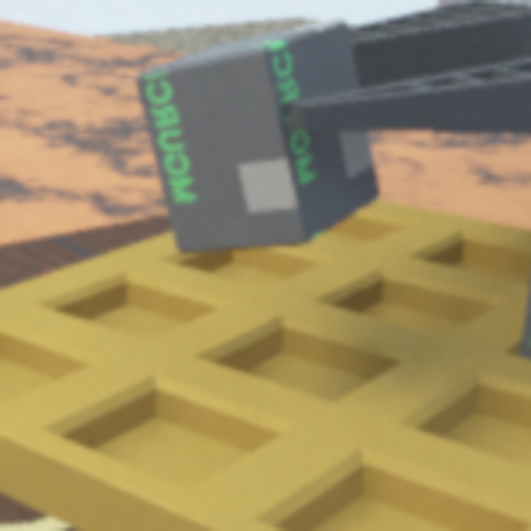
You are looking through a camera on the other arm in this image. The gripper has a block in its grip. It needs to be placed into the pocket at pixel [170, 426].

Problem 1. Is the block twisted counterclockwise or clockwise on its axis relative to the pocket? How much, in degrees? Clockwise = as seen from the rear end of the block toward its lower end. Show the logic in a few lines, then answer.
Across its lower end, its midline runs from x=222, y=232 to x=341, y=222
Matched to the pocket, that would run from x=223, y=231 to x=340, y=223
So it's rolled about 2° counterclockwise
=> counterclockwise, 2°
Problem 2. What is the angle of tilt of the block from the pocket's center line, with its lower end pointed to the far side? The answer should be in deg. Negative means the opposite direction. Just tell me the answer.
-4
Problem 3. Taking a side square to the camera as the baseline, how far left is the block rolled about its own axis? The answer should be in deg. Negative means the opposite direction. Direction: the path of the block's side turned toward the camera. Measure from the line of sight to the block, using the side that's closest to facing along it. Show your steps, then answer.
Across its lower end, its midline runs from x=222, y=232 to x=341, y=222
Square to the camera, that would run from x=211, y=243 to x=350, y=211
So it's rolled about 34° left
=> 34
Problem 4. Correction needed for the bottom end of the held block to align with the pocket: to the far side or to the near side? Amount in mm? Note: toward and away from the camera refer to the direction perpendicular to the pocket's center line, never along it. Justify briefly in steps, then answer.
Lower end at x=279, y=227, pocket at x=170, y=426
Gap along the axis ≈ 34.0 mm
Pushed straight in, it lands at x=269, y=376
Its miss has a component of 56.7 px to the far side
Scale that way ≈ 2.01 px/mm
Offset = 56.7 / 2.01 = 28.2 mm
=> near side, 28.2 mm
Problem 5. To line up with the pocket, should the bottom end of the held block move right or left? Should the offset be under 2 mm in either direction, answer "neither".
left
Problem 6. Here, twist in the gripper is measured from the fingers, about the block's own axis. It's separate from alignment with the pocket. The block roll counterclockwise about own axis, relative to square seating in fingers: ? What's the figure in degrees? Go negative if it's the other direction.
24
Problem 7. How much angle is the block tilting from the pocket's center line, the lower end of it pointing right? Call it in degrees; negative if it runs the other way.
16
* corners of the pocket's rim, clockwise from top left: x=55, y=428, x=157, y=380, x=284, y=425, x=185, y=483
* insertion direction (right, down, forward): [0.00, 0.93, 0.36]
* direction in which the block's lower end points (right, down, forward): [0.26, 0.93, 0.25]
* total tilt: 16°
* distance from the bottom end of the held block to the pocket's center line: 34.5 mm
